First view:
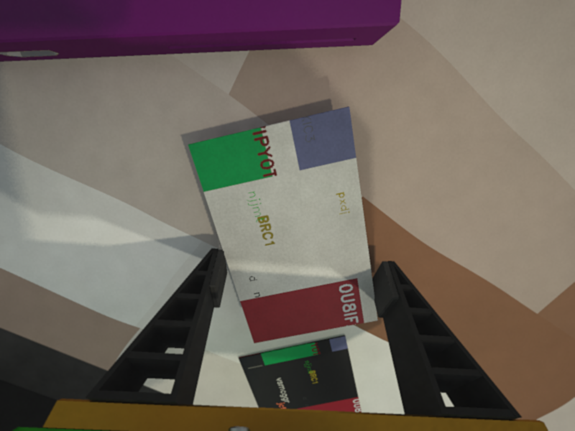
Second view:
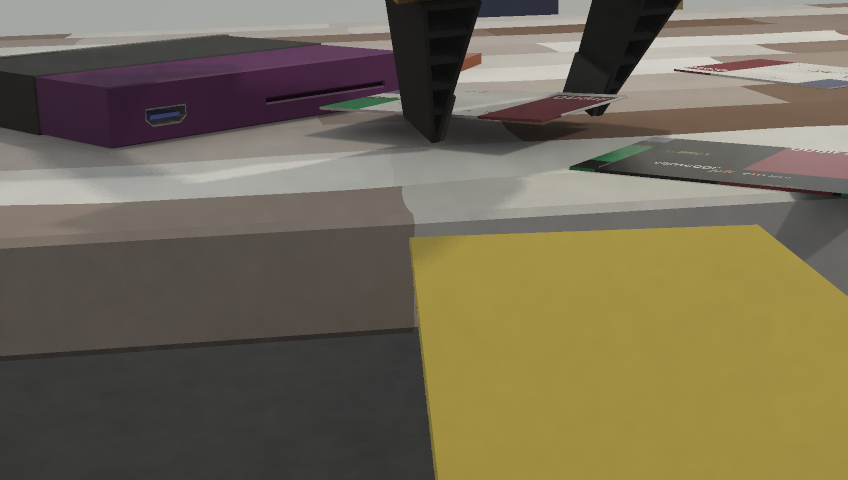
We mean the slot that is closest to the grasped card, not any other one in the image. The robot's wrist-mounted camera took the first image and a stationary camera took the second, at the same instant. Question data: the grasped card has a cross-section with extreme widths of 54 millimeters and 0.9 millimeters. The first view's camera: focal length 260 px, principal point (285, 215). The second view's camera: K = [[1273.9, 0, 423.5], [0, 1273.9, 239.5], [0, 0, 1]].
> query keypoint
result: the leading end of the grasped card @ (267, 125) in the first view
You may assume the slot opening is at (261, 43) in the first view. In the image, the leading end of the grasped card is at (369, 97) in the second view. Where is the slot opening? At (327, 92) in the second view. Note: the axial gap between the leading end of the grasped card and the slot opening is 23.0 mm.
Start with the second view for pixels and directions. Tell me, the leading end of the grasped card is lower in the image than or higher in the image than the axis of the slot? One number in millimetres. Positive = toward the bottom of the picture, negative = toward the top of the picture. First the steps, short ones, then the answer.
Tip at (369, 97), slot at (327, 92)
Gap along the axis ≈ 23.0 mm
Pushed straight in, it lands at (327, 92)
Its miss has a component of 0.1 px toward the bottom of the picture
Scale that way ≈ 2.78 px/mm
Offset = 0.1 / 2.78 = 0.0 mm
Answer: 0.0
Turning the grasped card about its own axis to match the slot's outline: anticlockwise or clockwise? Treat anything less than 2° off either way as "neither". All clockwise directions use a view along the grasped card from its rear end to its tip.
neither
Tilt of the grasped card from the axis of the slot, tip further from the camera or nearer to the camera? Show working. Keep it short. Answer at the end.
Tip at (369, 97)
50 mm back along its center line: (489, 103)
If it were straight, that would be at (473, 109)
The difference has a component of 17.7 px further from the camera
At about 2.12 px/mm, that's 17.7 / 2.12 = 8.3 mm
Its rear end leans asin(8.3 / 50) = 10° that way, so its tip points nearer to the camera
Answer: Nearer
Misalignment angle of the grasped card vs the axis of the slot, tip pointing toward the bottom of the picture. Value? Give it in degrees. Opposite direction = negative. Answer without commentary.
+3
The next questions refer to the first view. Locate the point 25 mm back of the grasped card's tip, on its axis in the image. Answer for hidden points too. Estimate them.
(283, 197)
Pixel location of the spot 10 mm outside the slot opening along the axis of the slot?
(264, 81)
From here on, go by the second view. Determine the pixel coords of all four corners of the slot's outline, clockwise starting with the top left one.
(269, 98), (381, 82), (381, 85), (269, 102)
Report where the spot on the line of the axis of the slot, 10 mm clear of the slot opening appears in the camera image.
(345, 94)
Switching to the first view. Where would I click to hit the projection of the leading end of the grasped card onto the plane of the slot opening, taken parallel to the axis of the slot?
(261, 43)
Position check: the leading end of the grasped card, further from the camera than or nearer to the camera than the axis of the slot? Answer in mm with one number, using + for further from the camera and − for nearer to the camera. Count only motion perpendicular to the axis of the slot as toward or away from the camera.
0.0
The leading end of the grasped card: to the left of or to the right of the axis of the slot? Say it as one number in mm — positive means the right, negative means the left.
0.0
